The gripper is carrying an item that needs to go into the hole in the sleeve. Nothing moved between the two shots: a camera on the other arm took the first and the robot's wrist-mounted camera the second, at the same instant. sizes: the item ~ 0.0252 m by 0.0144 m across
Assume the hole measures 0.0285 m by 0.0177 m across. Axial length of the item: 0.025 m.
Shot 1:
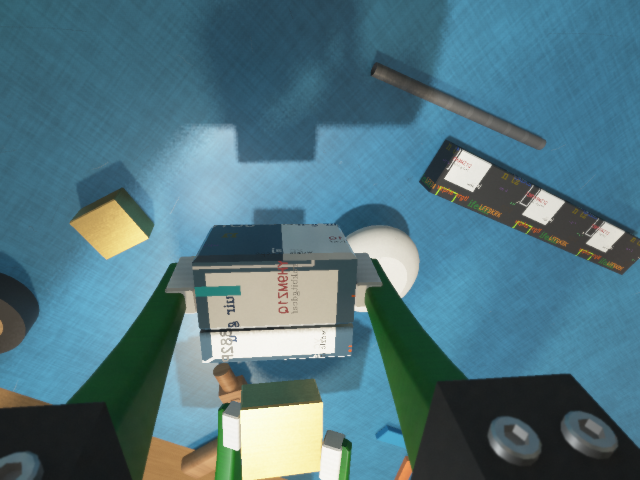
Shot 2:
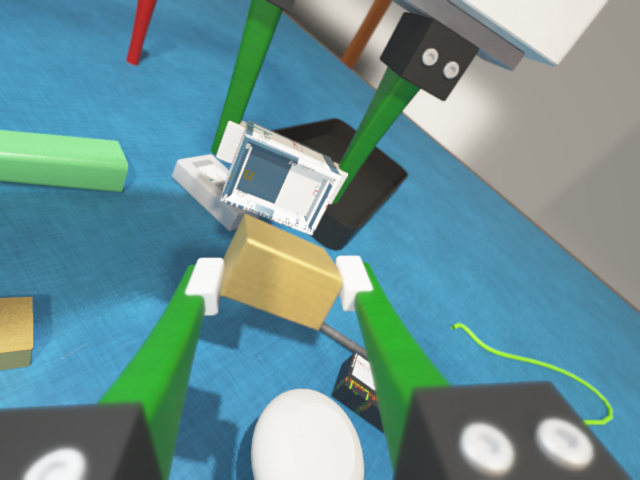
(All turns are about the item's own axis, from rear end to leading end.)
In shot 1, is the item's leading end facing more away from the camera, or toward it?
toward

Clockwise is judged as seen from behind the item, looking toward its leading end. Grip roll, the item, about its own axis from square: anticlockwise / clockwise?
clockwise
